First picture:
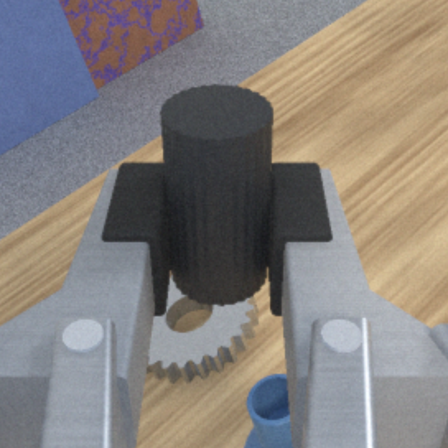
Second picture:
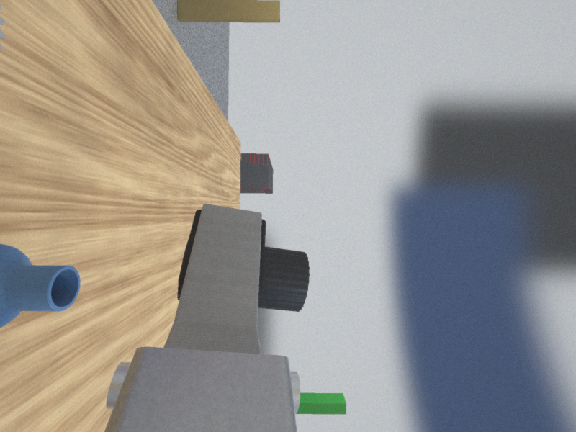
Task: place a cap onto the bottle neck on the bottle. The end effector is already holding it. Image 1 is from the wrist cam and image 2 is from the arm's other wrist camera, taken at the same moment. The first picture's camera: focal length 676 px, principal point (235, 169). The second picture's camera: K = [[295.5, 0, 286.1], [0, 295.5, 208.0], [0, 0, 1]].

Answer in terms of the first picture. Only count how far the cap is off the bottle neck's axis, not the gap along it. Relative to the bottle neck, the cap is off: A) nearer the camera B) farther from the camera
B

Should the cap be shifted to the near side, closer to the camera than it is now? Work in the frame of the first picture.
Yes

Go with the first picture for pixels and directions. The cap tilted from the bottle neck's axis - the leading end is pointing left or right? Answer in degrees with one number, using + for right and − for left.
-14

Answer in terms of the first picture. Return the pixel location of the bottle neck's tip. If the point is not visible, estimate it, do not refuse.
(275, 398)

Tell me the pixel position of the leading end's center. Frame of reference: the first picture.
(219, 271)

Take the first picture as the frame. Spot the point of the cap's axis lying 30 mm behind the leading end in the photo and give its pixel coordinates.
(217, 114)

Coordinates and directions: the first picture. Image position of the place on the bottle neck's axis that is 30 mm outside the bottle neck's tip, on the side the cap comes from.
(234, 285)

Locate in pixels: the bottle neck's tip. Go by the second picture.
(65, 287)

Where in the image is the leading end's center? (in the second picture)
(184, 267)

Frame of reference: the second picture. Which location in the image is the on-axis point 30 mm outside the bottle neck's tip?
(185, 288)

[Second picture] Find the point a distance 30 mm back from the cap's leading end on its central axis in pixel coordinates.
(297, 280)

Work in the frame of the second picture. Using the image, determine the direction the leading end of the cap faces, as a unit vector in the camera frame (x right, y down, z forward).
[-0.97, -0.16, -0.20]

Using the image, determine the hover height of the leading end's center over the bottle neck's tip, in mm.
29 mm

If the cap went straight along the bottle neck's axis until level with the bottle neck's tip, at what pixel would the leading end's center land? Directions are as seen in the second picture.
(68, 266)

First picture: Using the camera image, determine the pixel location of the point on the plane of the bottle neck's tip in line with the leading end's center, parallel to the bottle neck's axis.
(260, 380)

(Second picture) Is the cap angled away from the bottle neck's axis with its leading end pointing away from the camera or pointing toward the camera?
Toward

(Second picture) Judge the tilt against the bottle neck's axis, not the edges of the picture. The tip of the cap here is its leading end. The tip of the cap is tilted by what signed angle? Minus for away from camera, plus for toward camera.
+13°
